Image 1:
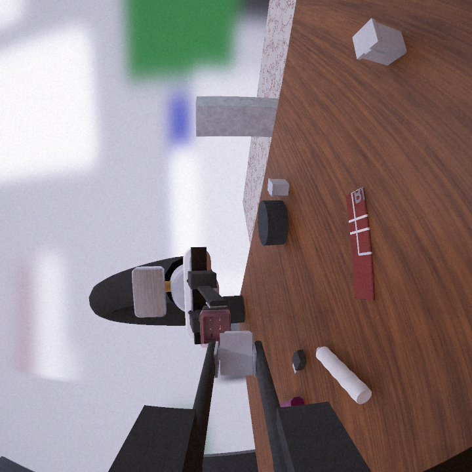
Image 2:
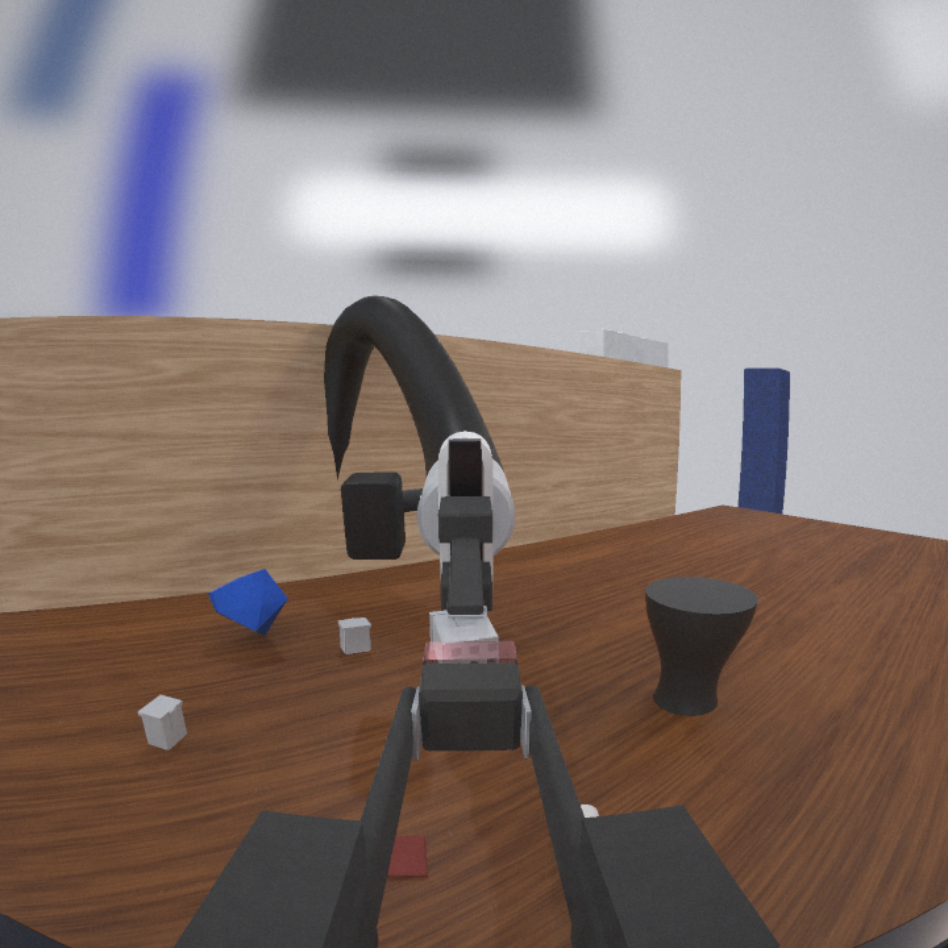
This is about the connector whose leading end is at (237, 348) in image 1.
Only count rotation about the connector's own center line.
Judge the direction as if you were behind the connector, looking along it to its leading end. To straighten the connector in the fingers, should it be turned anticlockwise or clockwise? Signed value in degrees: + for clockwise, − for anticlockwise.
0
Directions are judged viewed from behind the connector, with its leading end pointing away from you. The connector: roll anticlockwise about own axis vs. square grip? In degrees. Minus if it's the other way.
0
